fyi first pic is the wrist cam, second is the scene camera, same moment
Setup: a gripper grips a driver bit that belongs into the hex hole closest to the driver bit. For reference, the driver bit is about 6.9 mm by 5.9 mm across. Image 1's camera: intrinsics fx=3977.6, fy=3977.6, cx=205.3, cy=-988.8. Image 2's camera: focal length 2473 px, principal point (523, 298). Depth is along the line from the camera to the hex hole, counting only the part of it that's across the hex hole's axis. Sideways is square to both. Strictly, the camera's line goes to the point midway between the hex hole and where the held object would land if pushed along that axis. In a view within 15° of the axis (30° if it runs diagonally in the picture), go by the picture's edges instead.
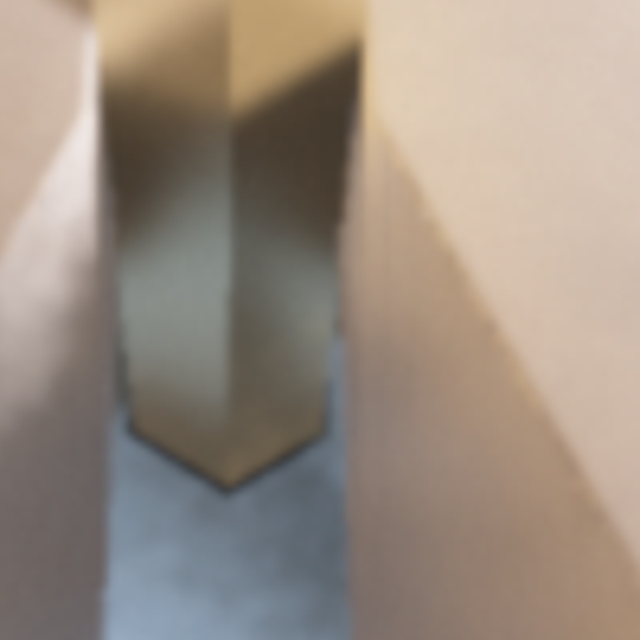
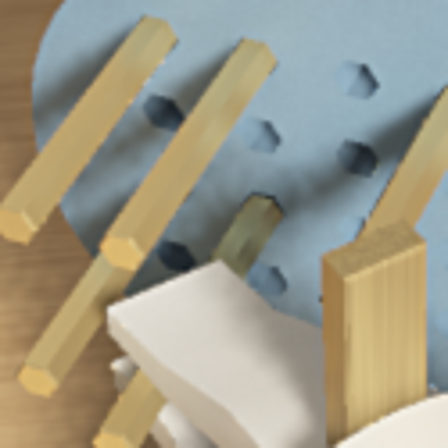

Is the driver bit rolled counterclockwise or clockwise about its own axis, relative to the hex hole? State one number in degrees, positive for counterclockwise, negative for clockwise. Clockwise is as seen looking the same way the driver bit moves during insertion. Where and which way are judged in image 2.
0
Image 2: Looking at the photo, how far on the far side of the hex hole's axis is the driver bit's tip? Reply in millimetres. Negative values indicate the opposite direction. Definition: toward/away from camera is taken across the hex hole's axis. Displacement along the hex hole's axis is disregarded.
0.0
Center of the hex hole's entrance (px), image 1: (228, 374)
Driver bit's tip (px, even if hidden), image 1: (228, 376)
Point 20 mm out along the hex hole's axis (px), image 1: (228, 219)
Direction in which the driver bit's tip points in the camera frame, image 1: [0.00, 0.51, 0.86]
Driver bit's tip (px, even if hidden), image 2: (263, 210)
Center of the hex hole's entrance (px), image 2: (263, 209)
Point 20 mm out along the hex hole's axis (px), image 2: (211, 290)
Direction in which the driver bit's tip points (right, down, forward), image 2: [0.31, -0.64, 0.70]
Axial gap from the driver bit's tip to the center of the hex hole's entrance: 0.1 mm
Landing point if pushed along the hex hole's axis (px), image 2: (264, 209)
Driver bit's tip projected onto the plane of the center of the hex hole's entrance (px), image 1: (228, 377)
